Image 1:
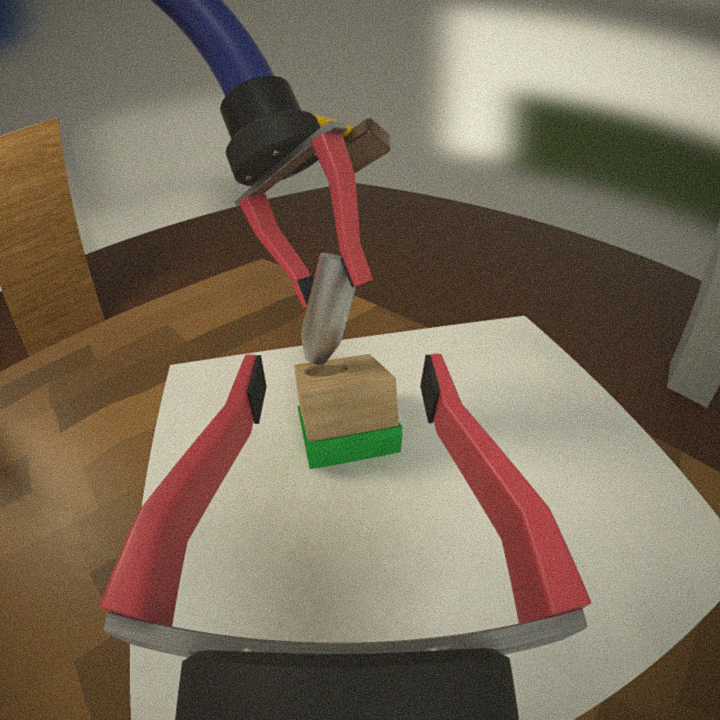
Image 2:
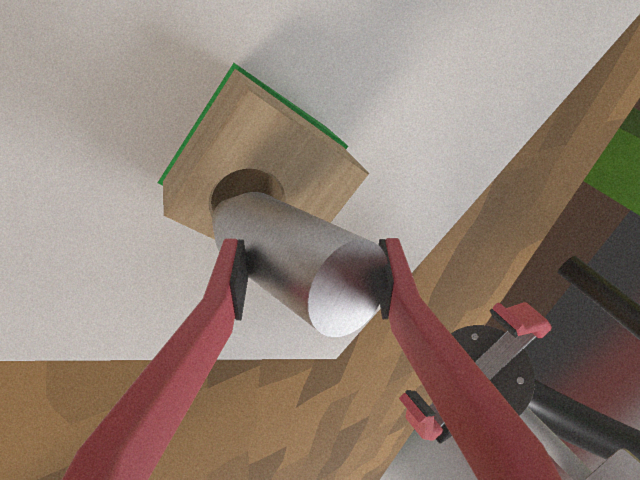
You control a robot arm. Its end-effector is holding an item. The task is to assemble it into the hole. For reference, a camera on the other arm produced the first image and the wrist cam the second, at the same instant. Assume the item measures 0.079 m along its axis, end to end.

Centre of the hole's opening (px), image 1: [326, 369]
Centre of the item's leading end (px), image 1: [315, 359]
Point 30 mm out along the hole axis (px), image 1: [322, 330]
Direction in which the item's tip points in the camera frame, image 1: [-0.26, 0.90, 0.35]
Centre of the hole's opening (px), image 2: [248, 203]
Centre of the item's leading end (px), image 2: [230, 217]
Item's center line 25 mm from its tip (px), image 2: [259, 234]
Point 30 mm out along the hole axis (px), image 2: [260, 237]
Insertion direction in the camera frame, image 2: [-0.29, -0.51, 0.81]
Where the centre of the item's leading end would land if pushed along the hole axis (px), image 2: [228, 209]
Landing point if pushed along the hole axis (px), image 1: [316, 368]

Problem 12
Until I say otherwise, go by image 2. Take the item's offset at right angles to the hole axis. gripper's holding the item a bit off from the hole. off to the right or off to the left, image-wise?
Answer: to the left

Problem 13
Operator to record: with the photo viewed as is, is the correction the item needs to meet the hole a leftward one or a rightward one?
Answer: Rightward

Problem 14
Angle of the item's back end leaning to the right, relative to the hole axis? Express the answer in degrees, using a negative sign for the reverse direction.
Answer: 21

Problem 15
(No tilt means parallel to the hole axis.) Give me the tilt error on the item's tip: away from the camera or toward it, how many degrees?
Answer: Away from the camera, 5°

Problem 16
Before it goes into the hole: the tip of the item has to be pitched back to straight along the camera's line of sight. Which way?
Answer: Toward the lens

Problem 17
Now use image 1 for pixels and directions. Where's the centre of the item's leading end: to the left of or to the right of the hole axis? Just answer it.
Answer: Left

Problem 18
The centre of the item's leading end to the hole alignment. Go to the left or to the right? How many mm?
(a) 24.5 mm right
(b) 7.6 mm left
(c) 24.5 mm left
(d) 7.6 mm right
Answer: d
